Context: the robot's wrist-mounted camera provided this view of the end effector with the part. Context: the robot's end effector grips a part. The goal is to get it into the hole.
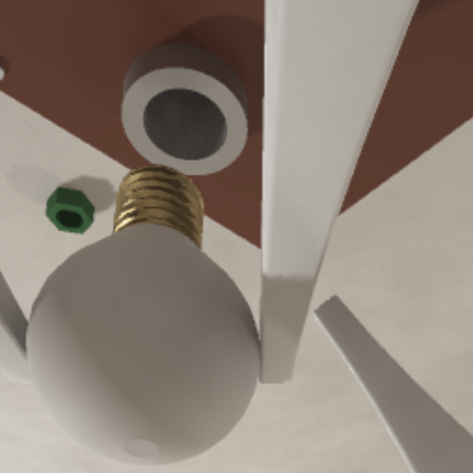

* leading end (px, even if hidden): [161, 200]
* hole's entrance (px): [185, 126]
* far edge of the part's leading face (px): [160, 231]
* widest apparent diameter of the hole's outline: 86 px
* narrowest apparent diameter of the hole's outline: 69 px
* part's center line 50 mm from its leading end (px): [144, 407]
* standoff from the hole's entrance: 20.4 mm
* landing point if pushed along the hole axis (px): [164, 123]
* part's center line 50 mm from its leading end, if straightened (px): [150, 430]
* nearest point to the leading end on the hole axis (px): [183, 203]
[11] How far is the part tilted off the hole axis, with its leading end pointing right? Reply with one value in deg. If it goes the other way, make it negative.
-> +1
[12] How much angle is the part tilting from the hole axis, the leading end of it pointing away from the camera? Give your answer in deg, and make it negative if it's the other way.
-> +9
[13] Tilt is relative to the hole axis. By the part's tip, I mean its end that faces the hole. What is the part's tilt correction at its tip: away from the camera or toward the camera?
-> The tip needs 9° toward the camera.
